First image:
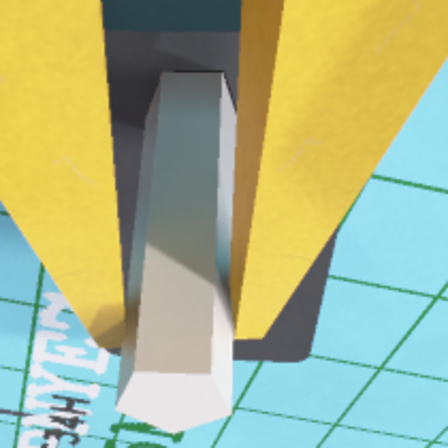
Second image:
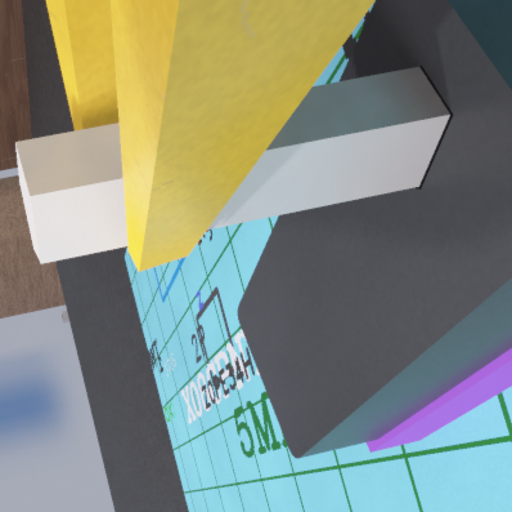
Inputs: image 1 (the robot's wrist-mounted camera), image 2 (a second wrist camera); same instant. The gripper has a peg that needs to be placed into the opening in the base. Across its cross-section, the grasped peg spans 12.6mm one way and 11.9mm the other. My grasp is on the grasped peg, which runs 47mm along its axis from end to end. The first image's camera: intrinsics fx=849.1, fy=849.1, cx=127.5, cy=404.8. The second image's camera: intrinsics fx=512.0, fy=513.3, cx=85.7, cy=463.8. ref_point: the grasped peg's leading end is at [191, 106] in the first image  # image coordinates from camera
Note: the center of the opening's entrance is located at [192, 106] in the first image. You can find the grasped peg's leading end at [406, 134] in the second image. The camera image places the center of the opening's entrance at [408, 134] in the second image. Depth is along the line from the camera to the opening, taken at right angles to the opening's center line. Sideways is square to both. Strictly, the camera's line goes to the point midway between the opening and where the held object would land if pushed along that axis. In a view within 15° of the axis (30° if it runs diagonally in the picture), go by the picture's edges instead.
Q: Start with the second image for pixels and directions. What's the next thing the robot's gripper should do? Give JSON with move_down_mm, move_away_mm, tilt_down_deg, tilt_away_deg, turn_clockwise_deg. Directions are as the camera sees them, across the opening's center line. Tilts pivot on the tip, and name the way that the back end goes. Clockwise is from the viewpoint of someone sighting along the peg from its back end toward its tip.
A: {"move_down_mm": 0.1, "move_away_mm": 0.0, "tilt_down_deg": 0, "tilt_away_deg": 0, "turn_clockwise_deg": 0}
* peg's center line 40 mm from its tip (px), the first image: [176, 344]
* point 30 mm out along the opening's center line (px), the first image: [181, 275]
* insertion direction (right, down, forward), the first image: [0.08, -0.84, 0.53]
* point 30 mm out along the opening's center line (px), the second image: [173, 181]
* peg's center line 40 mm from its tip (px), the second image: [90, 196]
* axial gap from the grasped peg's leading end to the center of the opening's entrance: 0.2 mm
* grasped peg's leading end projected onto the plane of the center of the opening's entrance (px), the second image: [407, 133]
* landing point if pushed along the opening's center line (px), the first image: [191, 105]
